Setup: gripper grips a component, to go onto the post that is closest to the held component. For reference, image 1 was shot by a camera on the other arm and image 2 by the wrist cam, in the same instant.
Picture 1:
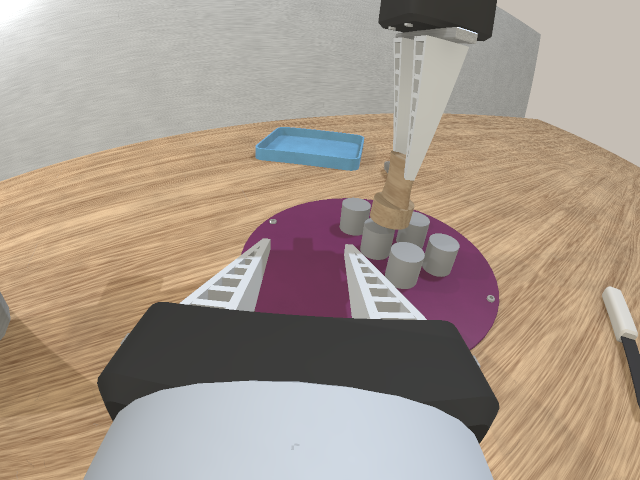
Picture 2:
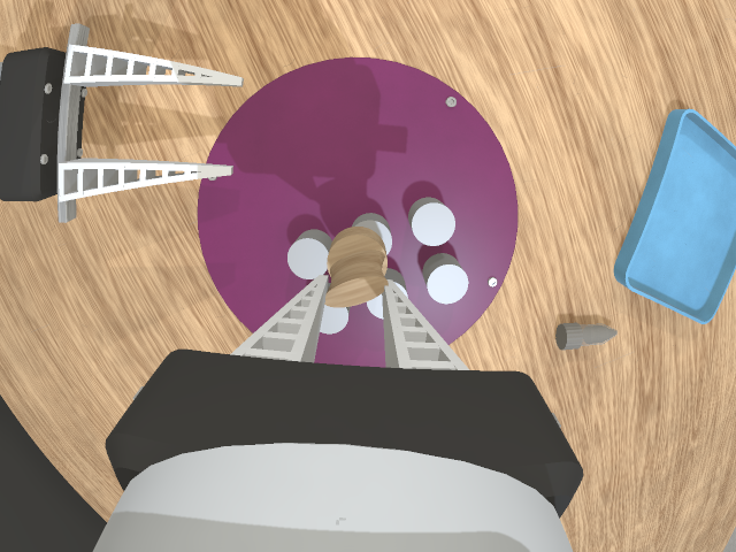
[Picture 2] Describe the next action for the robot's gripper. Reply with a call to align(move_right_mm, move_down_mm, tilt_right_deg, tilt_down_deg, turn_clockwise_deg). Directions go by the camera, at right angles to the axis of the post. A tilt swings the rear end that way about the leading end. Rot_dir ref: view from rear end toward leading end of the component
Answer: align(6.3, -4.1, -1, -4, 0)
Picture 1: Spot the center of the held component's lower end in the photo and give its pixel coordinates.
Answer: [389, 219]
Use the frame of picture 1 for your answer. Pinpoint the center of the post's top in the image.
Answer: [379, 225]
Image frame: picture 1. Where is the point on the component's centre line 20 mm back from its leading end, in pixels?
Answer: [395, 194]
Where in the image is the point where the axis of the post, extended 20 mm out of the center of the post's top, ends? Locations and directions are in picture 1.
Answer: [384, 202]
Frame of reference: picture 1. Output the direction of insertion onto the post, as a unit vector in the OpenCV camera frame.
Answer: [-0.07, 0.83, 0.56]
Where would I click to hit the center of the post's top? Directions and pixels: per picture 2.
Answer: [370, 241]
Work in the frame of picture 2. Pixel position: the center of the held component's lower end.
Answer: [357, 253]
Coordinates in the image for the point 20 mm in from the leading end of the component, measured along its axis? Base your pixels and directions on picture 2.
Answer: [356, 267]
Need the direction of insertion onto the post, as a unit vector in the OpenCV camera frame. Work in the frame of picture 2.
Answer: [0.01, -0.32, 0.95]
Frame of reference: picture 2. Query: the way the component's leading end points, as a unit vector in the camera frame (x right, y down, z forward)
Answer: [-0.01, -0.39, 0.92]
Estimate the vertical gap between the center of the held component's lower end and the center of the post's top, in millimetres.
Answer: 9 mm
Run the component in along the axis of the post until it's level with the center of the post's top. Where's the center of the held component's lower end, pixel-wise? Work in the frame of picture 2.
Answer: [358, 249]
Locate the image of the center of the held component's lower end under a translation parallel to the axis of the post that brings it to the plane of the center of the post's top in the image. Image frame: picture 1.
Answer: [387, 229]
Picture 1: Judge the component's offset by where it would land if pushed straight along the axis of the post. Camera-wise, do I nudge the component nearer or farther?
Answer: farther
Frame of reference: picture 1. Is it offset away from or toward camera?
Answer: Toward
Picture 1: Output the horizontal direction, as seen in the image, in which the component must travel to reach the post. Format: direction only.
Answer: left
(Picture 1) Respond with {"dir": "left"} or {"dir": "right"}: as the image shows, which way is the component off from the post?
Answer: {"dir": "right"}
